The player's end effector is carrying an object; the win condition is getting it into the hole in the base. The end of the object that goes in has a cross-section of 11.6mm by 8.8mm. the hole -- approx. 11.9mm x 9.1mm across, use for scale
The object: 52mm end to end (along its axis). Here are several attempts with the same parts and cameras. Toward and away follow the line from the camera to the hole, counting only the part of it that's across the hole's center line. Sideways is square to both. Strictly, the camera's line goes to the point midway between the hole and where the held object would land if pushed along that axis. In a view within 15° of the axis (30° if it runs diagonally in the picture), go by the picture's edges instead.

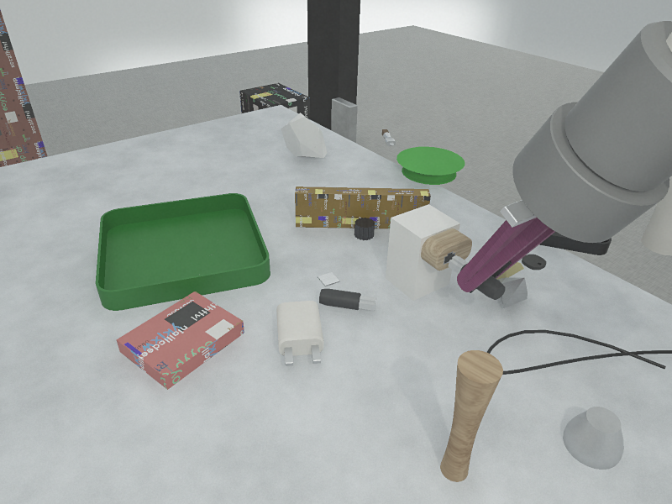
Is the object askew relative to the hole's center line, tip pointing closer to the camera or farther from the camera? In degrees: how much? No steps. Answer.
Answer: 0°

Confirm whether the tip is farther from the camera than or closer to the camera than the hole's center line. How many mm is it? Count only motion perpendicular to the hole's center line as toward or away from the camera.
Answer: Farther, 0.1 mm

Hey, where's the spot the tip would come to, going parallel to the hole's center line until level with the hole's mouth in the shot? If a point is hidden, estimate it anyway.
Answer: [449, 258]

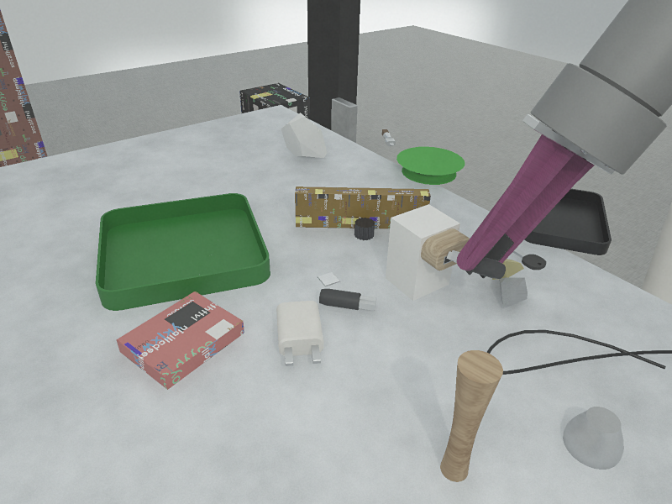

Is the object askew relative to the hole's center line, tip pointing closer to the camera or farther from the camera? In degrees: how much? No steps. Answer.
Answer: Farther, 11°

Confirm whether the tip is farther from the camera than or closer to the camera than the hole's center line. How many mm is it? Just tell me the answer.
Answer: Closer, 3.5 mm

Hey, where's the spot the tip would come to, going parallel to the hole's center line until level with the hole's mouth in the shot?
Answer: [449, 255]

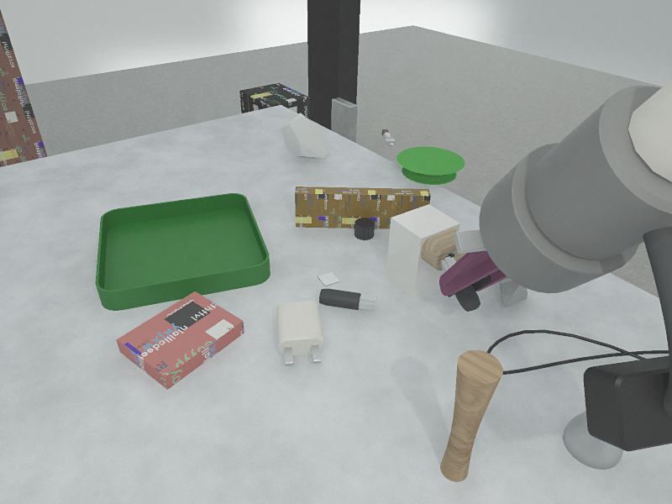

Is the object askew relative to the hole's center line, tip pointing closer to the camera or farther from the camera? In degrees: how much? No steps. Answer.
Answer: Farther, 8°

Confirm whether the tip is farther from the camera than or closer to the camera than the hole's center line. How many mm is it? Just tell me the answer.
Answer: Closer, 4.5 mm

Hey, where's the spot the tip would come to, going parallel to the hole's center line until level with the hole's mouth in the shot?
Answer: [445, 259]

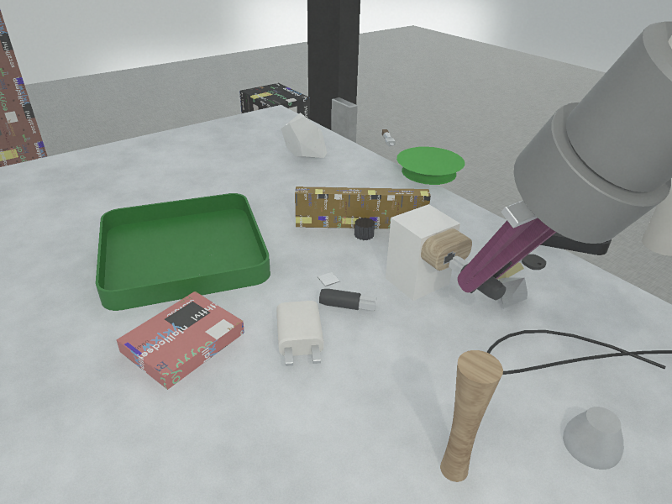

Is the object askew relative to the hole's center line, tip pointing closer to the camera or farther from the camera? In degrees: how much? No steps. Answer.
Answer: 0°

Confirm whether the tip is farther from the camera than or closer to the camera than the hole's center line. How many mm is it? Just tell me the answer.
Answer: 0.0 mm

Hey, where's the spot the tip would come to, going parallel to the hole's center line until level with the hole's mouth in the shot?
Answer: [449, 258]

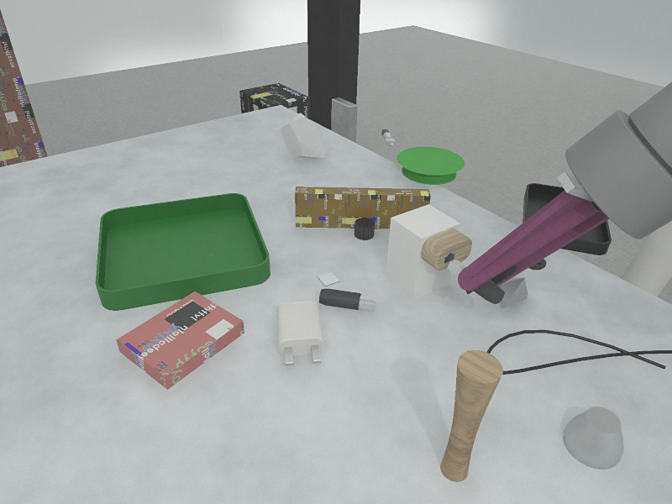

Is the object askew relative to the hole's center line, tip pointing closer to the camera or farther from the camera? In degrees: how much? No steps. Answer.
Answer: 0°

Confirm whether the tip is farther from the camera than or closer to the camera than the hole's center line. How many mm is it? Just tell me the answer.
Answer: Closer, 1.7 mm

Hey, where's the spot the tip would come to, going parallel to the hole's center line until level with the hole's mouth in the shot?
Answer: [446, 260]

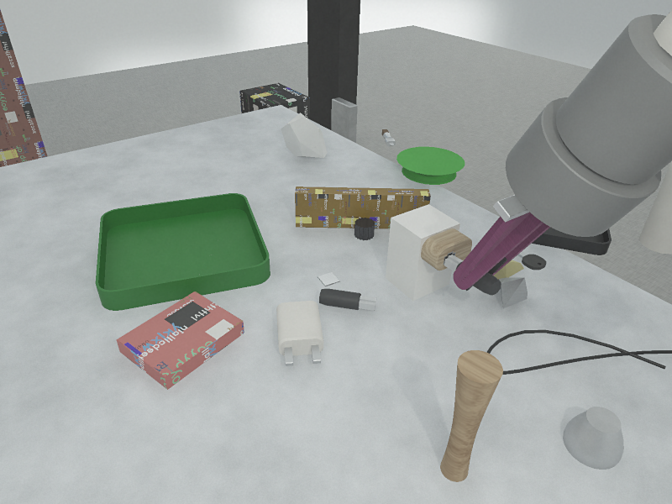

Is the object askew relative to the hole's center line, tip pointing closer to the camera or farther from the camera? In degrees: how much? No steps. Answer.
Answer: Farther, 3°

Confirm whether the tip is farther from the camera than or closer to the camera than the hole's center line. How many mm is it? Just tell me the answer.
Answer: Closer, 0.4 mm

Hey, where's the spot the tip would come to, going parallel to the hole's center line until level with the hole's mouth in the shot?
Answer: [448, 259]

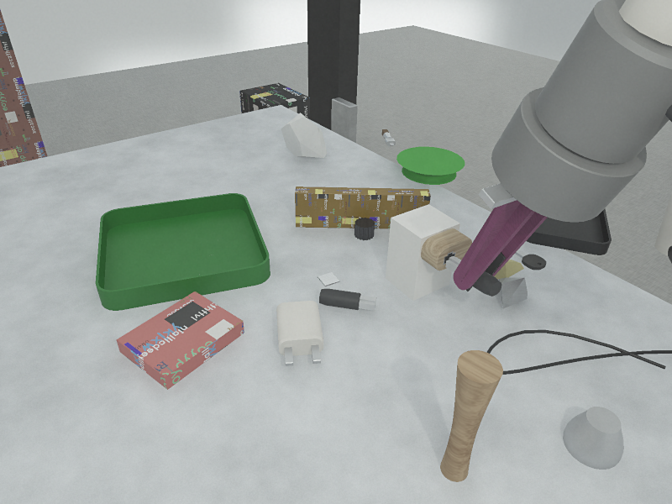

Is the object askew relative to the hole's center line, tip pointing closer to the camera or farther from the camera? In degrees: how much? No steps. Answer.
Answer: Farther, 6°

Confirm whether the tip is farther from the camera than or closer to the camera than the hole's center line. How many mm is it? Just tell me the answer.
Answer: Closer, 0.7 mm

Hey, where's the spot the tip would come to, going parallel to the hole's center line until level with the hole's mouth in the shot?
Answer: [447, 260]

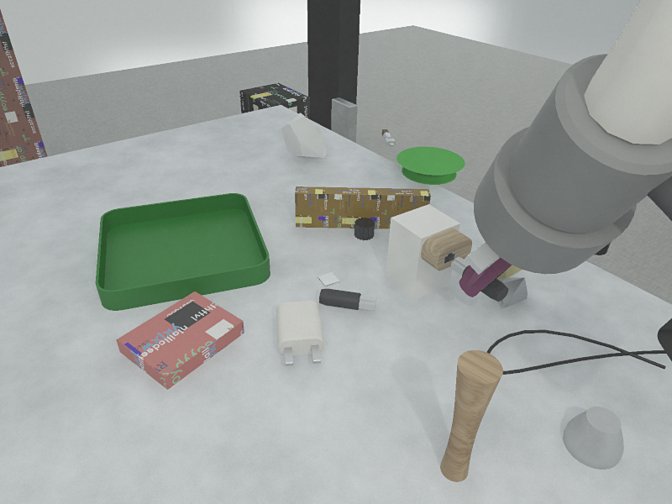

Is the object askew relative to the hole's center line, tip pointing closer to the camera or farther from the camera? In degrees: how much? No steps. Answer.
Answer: 0°

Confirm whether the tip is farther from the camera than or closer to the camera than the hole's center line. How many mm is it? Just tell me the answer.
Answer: 0.0 mm

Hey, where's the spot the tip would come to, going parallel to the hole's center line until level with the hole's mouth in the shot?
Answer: [449, 258]
